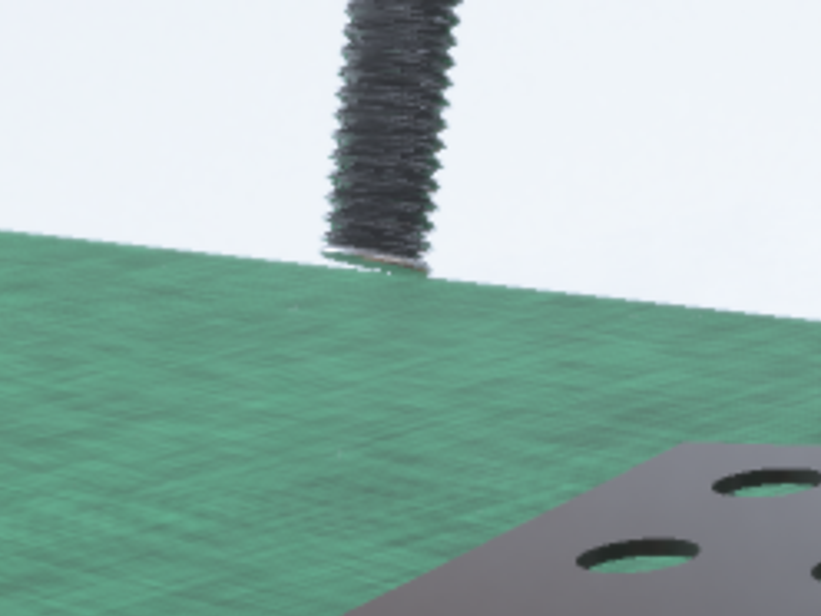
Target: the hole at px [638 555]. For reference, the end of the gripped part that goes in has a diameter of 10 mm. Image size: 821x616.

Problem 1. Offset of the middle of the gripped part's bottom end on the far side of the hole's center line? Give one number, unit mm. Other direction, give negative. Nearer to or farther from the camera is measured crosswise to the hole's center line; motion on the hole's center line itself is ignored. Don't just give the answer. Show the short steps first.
Leading end at (374, 265), hole at (638, 555)
Gap along the axis ≈ 23.6 mm
Pushed straight in, it lands at (417, 537)
Its miss has a component of 42.4 px to the far side
Scale that way ≈ 2.85 px/mm
Offset = 42.4 / 2.85 = 14.9 mm
So: 14.9
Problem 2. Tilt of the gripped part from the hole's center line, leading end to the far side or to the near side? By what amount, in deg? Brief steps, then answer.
If it were straight, the gripped part would be seen about 81° from end-on
It's seen about 94° from end-on
Its tail end leans 94 - 81 = 13° to the far side, so its leading end points to the near side
So: Near side, 13°
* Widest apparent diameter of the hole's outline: 125 px
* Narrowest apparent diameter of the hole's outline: 32 px
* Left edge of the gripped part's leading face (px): (318, 255)
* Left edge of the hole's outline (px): (576, 562)
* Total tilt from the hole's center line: 20°
